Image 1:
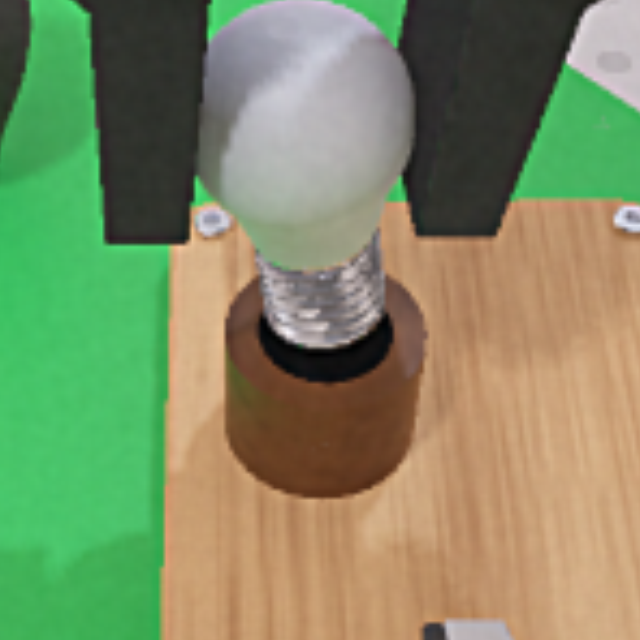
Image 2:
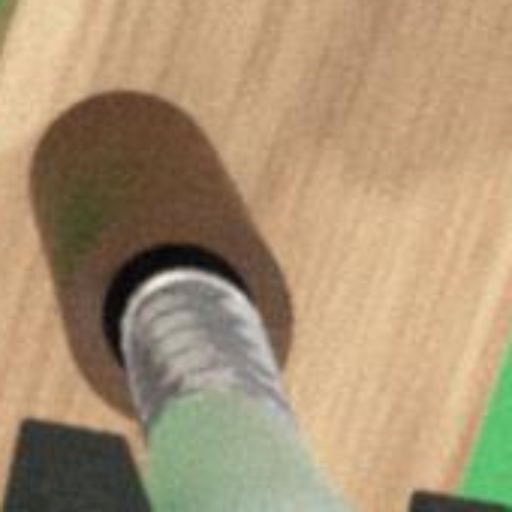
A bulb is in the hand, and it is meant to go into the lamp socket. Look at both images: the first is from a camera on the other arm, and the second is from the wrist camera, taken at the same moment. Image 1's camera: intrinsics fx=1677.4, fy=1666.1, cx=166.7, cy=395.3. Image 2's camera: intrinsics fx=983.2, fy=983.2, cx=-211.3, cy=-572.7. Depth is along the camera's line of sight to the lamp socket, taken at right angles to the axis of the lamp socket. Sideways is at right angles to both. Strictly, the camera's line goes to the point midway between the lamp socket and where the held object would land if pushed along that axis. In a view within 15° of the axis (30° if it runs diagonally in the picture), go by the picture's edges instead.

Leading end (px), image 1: (326, 304)
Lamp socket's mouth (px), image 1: (325, 330)
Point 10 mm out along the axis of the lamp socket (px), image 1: (329, 272)
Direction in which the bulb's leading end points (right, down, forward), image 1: [0.17, 0.61, 0.78]
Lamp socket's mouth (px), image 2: (178, 318)
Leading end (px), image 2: (194, 337)
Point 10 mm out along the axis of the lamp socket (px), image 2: (218, 416)
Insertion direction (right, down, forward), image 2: [0.03, 0.00, 1.00]
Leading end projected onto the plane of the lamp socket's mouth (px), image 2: (182, 307)
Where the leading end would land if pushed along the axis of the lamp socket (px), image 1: (324, 323)

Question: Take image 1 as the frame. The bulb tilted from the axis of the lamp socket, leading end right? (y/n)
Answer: Yes

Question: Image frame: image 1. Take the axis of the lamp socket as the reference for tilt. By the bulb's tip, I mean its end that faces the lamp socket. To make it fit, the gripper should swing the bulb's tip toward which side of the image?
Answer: Left

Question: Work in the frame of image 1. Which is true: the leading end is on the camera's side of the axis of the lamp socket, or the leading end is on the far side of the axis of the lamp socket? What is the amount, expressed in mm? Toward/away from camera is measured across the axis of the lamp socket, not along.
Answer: Far side, 1 mm

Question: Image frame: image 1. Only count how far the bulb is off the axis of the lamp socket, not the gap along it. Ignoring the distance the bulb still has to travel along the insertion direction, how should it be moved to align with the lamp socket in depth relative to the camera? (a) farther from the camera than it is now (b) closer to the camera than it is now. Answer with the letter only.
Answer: b

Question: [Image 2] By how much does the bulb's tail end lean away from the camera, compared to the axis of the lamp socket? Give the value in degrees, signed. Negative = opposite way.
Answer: -5
